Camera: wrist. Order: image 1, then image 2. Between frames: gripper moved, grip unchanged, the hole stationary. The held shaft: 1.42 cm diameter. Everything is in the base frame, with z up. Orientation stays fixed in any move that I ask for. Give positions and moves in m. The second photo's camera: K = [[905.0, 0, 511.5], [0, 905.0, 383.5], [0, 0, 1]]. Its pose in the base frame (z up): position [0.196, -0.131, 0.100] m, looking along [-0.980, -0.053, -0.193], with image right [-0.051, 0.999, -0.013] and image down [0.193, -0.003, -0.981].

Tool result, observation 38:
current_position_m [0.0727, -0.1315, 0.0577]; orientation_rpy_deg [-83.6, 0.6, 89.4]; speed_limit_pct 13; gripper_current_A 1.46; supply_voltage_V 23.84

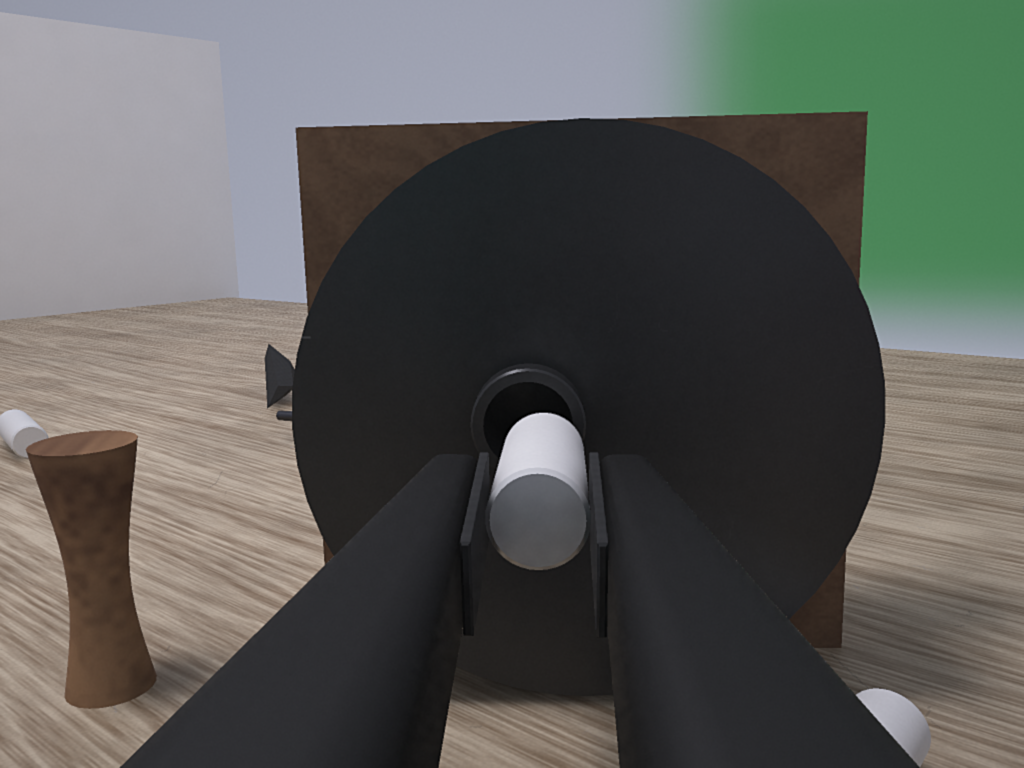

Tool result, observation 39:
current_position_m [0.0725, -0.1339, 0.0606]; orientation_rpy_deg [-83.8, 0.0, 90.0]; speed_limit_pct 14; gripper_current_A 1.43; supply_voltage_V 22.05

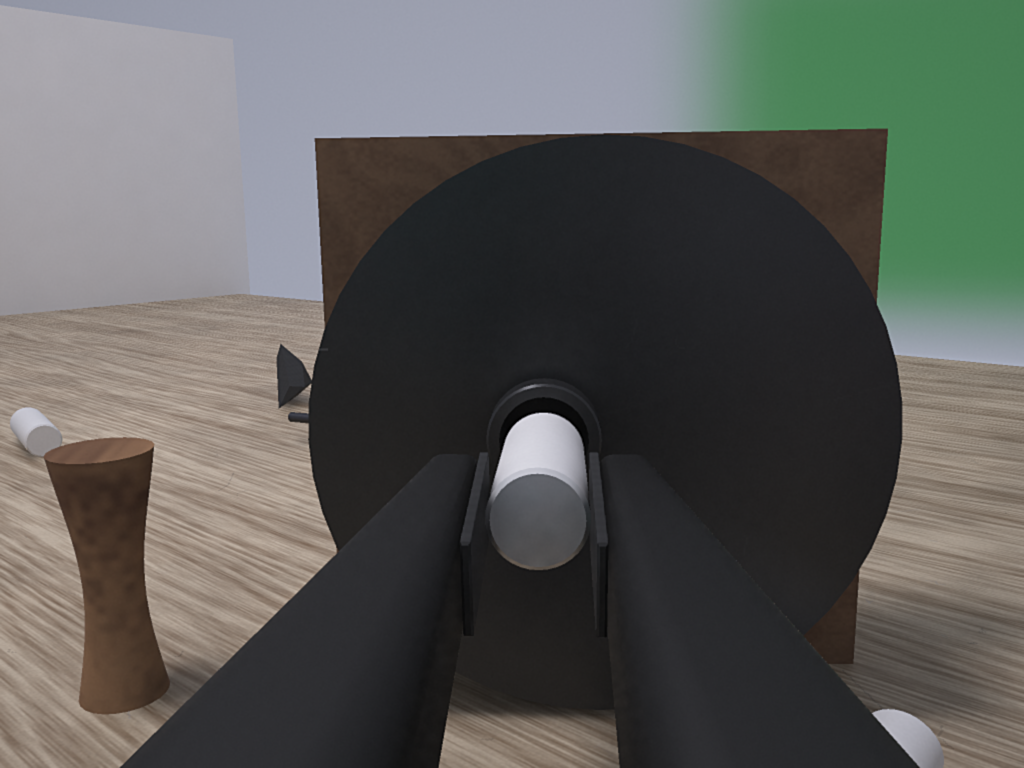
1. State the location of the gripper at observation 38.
[0.0727, -0.1315, 0.0577]
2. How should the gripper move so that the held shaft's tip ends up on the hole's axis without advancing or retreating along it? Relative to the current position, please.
[0.0000, 0.0000, 0.0011]
